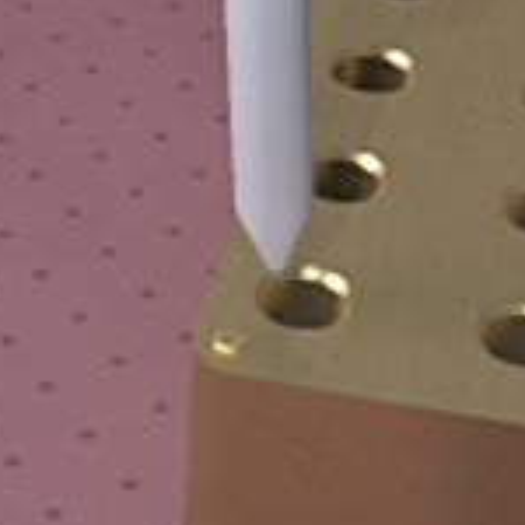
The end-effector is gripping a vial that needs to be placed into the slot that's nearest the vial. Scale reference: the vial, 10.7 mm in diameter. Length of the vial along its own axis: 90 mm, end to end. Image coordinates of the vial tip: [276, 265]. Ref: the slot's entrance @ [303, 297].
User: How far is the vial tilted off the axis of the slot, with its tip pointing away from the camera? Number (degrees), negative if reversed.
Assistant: -3
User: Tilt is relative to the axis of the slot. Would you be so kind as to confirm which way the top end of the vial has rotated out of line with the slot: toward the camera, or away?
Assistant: Away
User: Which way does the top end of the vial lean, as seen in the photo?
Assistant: Left
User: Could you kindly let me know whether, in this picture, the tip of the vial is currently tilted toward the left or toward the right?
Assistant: The tip is tilted toward the right.
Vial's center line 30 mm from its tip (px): [269, 70]
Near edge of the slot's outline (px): [301, 324]
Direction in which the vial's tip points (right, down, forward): [0.05, 0.77, 0.63]
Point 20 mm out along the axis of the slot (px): [315, 179]
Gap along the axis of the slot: 6.2 mm
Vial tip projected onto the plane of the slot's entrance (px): [273, 301]
